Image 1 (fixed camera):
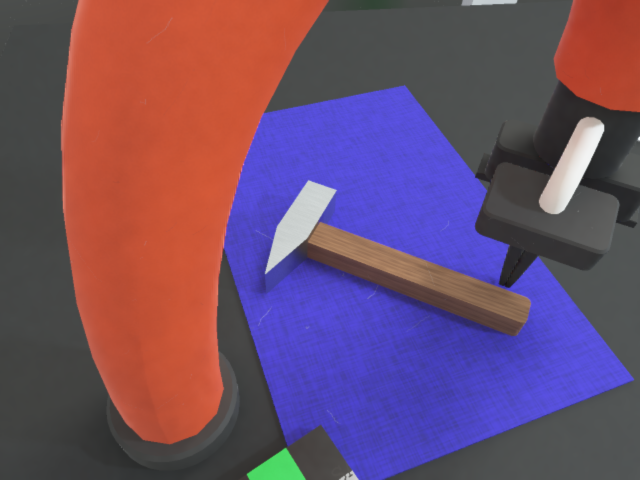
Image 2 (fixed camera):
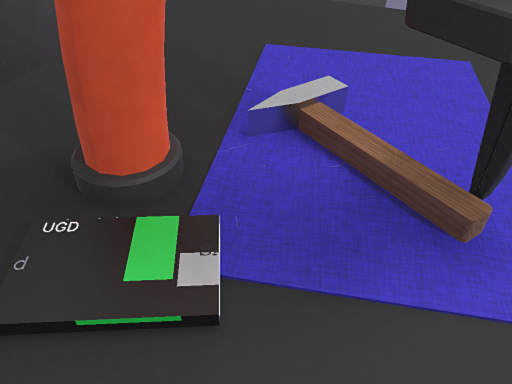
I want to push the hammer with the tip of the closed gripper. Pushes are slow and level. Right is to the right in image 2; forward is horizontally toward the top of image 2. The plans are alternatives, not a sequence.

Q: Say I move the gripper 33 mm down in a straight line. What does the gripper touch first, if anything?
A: The table

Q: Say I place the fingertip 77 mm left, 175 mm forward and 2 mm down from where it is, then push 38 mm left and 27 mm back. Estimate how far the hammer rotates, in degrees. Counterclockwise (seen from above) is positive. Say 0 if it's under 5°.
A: 11

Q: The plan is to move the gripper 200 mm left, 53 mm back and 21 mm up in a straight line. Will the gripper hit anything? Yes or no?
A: Yes

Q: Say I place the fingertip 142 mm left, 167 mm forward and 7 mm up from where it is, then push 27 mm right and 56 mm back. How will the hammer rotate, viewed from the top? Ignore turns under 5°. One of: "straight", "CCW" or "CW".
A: straight

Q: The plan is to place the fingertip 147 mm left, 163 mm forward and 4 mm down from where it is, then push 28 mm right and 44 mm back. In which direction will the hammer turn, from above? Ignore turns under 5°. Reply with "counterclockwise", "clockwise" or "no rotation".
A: no rotation

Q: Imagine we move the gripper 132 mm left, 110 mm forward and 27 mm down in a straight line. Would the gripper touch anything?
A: Yes

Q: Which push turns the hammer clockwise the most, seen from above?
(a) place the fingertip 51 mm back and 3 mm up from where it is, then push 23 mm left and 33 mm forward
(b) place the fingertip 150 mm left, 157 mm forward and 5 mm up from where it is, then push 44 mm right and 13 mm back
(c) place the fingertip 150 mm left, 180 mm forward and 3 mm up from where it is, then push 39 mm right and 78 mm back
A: (b)

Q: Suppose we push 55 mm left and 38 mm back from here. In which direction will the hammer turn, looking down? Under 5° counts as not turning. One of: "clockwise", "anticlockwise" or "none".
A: clockwise

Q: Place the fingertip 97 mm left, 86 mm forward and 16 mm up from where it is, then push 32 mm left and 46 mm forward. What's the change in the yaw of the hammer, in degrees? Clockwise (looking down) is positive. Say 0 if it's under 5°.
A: 0

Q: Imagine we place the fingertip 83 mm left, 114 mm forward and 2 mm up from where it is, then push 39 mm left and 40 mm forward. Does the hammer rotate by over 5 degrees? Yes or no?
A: Yes
